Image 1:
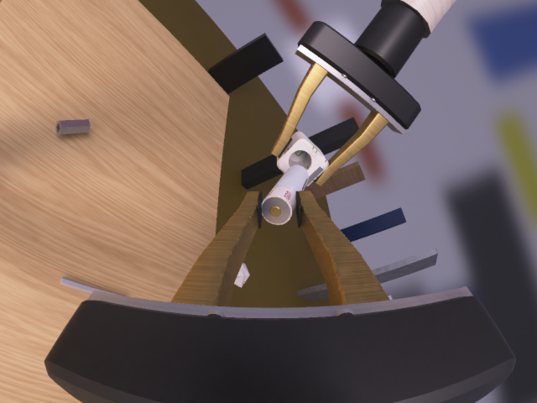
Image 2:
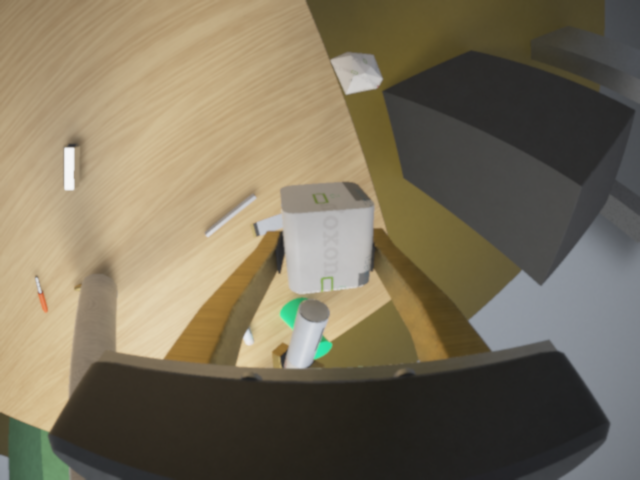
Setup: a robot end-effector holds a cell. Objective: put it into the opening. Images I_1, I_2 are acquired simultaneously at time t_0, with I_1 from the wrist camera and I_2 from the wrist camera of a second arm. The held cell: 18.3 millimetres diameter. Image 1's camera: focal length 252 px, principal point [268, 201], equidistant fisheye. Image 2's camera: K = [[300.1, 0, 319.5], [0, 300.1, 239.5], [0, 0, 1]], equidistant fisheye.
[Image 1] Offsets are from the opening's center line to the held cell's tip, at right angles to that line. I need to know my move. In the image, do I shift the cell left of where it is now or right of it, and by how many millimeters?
Right of it, 5.4 mm

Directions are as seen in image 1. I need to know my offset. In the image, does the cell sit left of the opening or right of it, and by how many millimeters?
Left of it, 5.4 mm

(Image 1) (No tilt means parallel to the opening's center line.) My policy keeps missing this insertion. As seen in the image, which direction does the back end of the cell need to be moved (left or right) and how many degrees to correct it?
Right, 14 degrees

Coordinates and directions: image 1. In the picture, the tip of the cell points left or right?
right

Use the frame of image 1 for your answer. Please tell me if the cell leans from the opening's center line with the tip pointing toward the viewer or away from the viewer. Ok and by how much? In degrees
6° away

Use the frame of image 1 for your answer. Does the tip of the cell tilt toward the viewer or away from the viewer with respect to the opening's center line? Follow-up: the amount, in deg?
6° away

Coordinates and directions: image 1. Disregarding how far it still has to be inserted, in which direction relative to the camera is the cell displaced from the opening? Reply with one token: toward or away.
away

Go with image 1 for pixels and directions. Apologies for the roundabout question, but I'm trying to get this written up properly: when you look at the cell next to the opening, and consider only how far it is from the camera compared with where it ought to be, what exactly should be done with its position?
Move it closer to the camera
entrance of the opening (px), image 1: [300, 161]
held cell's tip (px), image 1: [297, 176]
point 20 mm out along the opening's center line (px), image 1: [302, 168]
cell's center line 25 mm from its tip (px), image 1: [290, 186]
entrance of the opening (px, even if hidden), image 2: [316, 272]
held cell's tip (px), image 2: [314, 310]
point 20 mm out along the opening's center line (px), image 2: [318, 303]
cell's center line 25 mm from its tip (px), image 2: [306, 335]
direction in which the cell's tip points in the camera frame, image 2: [0.21, -0.80, -0.56]
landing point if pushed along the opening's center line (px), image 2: [312, 266]
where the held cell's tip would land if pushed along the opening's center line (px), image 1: [294, 164]
